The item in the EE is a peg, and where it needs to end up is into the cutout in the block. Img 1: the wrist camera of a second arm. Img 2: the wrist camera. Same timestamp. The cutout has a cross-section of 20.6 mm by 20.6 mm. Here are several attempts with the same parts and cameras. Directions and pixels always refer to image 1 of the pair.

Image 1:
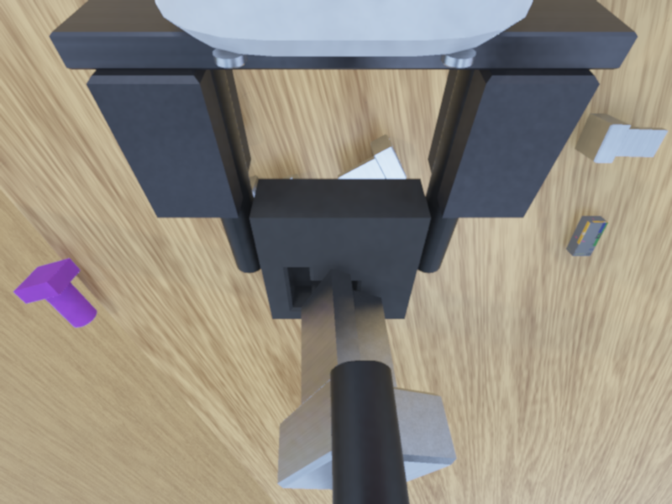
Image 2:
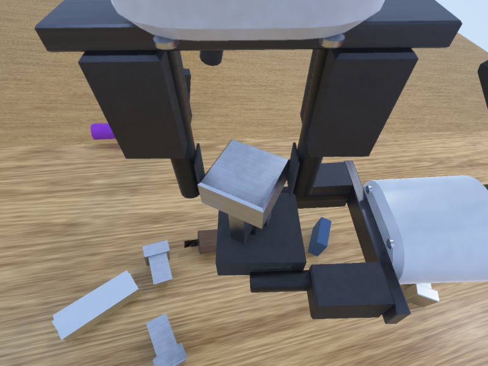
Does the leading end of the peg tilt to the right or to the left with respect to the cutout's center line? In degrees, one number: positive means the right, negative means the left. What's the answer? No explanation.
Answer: -3
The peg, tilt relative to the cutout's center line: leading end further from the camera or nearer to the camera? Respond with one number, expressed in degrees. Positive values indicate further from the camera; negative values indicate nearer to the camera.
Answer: 0
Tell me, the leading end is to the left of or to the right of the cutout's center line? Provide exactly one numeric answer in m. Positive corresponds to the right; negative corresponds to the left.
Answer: +0.0067
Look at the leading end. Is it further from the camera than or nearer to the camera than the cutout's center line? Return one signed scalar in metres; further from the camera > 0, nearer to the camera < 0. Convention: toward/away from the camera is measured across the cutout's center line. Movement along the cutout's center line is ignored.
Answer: 0.0000
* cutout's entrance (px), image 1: (323, 291)

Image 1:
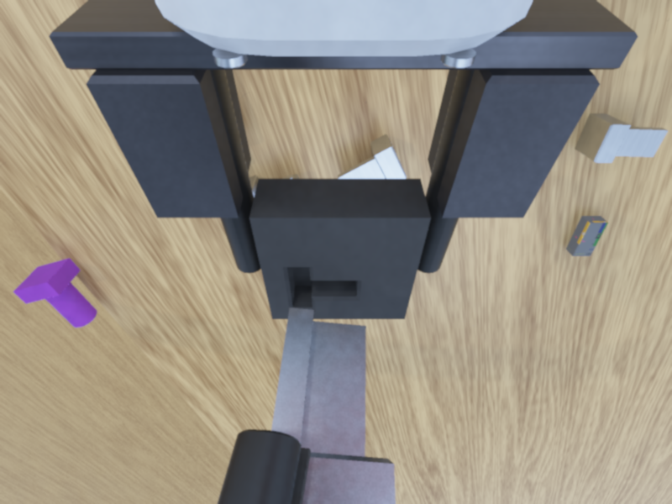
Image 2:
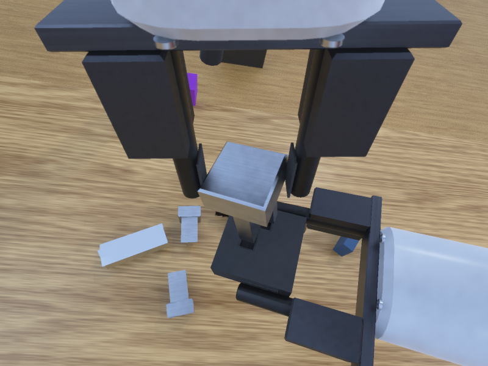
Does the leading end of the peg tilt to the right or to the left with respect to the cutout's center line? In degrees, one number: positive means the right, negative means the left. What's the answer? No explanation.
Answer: +3
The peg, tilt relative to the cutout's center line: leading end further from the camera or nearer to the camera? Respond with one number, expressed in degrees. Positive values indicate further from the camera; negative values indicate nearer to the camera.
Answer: -5
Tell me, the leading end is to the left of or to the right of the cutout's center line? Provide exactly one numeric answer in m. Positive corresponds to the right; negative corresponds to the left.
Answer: +0.0012
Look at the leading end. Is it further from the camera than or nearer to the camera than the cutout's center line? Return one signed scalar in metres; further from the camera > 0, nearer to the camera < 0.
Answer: -0.0022
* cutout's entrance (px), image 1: (323, 291)

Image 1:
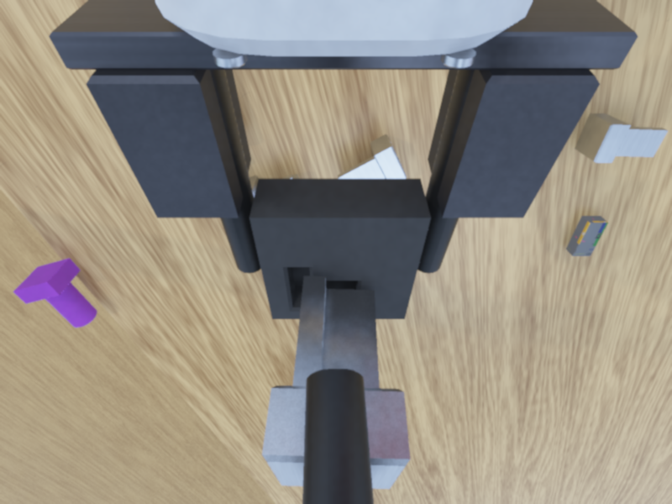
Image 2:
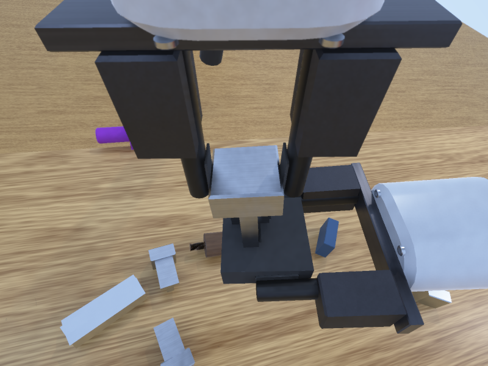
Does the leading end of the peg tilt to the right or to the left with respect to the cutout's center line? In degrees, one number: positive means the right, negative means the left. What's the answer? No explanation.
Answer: +2
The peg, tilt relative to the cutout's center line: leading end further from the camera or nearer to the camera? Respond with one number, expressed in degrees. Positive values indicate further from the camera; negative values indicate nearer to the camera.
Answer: -2
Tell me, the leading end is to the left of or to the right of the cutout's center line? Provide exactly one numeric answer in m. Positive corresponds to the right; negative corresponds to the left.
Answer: +0.0048
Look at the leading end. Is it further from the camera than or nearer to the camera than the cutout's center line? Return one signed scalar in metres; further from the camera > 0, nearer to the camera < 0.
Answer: +0.0003
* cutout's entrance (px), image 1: (323, 291)

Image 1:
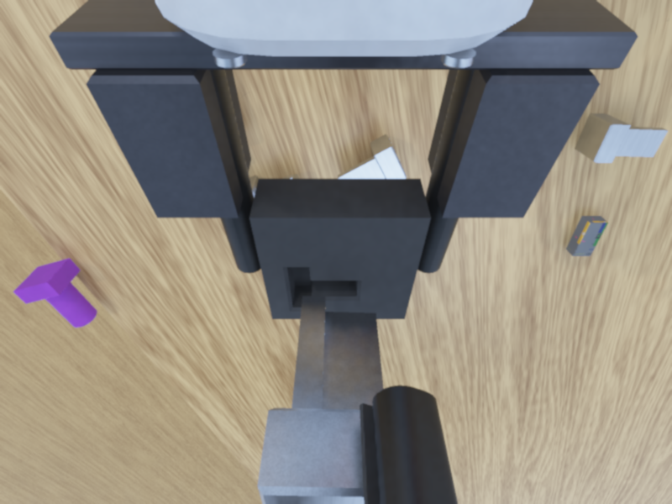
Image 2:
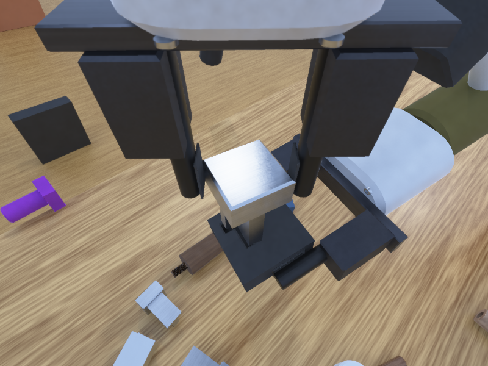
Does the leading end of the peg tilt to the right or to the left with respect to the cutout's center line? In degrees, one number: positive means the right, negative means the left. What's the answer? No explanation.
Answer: 0
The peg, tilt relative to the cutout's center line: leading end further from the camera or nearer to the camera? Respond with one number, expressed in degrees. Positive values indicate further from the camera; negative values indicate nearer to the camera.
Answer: +7
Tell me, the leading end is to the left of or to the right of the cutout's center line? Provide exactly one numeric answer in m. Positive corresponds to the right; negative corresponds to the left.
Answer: +0.0046
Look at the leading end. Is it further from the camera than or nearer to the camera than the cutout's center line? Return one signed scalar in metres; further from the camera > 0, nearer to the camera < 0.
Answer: -0.0002
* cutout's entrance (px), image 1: (323, 291)
